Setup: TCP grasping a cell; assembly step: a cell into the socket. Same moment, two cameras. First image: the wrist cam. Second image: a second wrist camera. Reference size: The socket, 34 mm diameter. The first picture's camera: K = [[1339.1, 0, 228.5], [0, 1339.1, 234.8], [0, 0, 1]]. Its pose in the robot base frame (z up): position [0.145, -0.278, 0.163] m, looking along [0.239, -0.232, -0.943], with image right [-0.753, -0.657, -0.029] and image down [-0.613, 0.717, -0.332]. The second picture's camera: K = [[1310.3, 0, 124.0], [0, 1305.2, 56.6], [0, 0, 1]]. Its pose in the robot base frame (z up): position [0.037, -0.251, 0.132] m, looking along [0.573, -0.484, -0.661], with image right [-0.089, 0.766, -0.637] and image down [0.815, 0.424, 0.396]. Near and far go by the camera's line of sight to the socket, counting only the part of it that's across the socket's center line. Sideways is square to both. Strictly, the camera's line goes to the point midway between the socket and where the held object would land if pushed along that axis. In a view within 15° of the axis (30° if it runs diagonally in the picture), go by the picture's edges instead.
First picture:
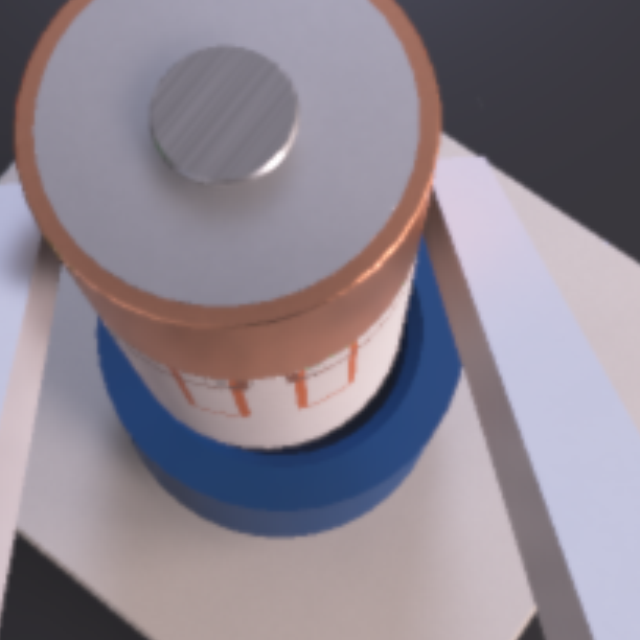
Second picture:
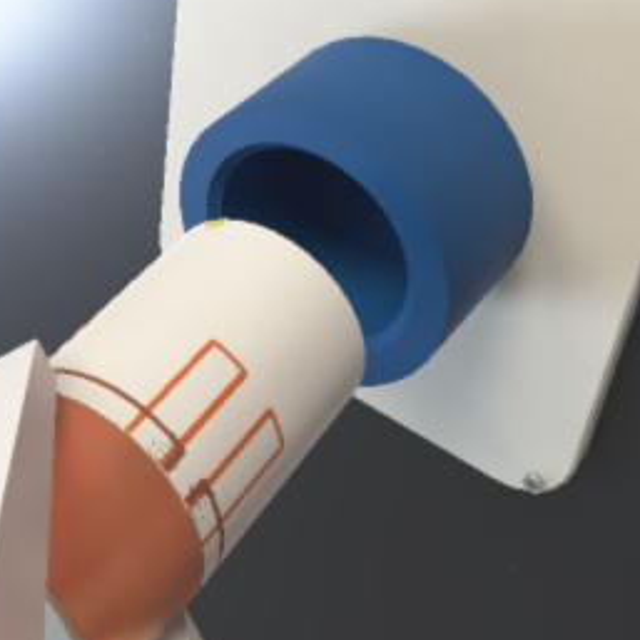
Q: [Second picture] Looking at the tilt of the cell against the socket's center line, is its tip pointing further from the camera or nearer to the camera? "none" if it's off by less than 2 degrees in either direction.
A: none
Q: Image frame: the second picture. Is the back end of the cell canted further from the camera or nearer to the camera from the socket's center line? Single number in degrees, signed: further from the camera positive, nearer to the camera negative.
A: -1
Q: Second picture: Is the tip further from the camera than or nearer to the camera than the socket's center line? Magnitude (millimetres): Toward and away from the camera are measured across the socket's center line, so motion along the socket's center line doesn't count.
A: 1.5 mm nearer
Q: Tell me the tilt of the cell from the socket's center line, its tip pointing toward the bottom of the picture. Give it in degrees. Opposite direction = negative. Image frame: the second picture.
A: -3
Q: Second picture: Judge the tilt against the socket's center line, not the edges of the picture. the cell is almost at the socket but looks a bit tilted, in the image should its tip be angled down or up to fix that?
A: its tip should be angled down.
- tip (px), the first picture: (263, 310)
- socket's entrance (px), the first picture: (280, 324)
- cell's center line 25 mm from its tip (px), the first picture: (251, 251)
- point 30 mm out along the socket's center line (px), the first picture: (282, 251)
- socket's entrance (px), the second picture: (304, 251)
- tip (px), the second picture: (264, 316)
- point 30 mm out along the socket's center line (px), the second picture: (186, 357)
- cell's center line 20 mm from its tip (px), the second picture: (186, 399)
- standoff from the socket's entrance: 16.0 mm
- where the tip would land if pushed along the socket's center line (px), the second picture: (323, 261)
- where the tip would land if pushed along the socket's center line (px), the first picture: (263, 344)
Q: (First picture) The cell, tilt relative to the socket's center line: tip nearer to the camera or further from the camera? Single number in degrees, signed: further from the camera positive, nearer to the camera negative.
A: 2
